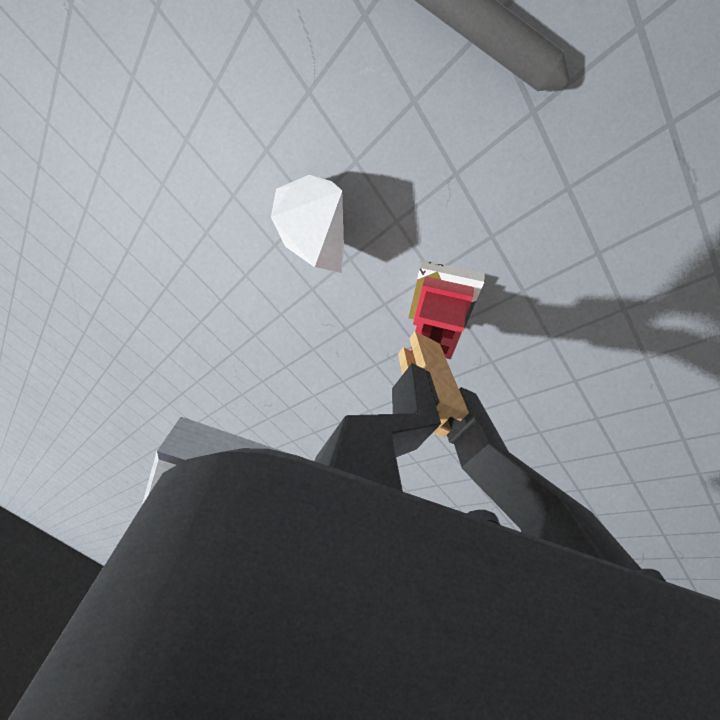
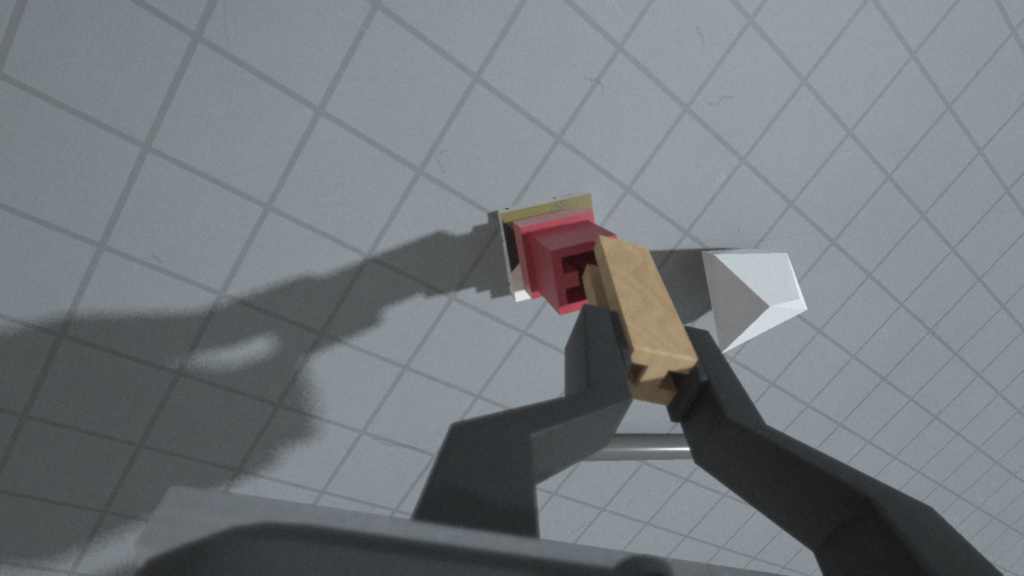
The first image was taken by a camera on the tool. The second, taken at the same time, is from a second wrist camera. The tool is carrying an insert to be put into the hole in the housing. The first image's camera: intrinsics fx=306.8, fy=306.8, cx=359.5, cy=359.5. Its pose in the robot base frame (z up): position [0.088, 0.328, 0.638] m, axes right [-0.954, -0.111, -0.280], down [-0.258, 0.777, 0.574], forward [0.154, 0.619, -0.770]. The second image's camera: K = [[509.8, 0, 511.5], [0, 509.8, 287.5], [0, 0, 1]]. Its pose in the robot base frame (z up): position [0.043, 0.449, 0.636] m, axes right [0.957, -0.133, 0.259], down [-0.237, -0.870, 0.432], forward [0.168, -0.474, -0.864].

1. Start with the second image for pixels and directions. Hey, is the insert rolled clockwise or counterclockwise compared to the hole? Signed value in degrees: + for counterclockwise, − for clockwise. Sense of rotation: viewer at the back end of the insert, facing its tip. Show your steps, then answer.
Across its tip, its midline runs from (592, 256) to (635, 266)
Matched to the hole, that would run from (590, 263) to (636, 258)
So it's rolled about 23° clockwise
Final answer: -23
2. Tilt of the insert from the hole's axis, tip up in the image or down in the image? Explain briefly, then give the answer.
Tip at (613, 261)
30 mm back along its center line: (641, 345)
If it were straight, that would be at (685, 306)
The difference has a component of 39.6 px down in the image
At about 5.18 px/mm, that's 39.6 / 5.18 = 7.6 mm
Its back end leans asin(7.6 / 30) = 15° that way, so its tip points up in the image
Final answer: up
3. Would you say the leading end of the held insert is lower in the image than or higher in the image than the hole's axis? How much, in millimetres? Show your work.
Tip at (613, 261), hole at (588, 275)
Gap along the axis ≈ 3.6 mm
Pushed straight in, it lands at (607, 257)
Its miss has a component of 17.4 px up in the image
Scale that way ≈ 4.05 px/mm
Offset = 17.4 / 4.05 = 4.3 mm
Final answer: 4.3 mm higher
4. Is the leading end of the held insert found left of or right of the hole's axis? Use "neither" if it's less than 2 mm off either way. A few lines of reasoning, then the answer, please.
Tip at (613, 261), hole at (588, 275)
Gap along the axis ≈ 3.6 mm
Pushed straight in, it lands at (607, 257)
Its miss has a component of 18.2 px right
Scale that way ≈ 3.94 px/mm
Offset = 18.2 / 3.94 = 4.6 mm
Final answer: right
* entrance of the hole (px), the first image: (435, 339)
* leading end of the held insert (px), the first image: (418, 348)
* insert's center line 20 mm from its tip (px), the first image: (428, 379)
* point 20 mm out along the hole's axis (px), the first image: (428, 376)
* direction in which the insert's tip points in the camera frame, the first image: [0.00, -0.55, 0.83]
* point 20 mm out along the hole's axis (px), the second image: (625, 304)
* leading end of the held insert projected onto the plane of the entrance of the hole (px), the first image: (420, 342)
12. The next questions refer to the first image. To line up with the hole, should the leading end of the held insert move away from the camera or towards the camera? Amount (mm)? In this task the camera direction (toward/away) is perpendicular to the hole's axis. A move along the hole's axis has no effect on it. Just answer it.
3.1 mm towards
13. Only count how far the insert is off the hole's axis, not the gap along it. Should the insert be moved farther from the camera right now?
No
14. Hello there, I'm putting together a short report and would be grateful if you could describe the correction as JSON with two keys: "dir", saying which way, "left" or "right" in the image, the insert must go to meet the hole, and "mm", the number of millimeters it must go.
{"dir": "right", "mm": 5.5}
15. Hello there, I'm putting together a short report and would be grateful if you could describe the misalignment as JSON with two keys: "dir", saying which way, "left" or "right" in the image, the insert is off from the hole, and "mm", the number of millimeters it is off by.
{"dir": "left", "mm": 5.5}
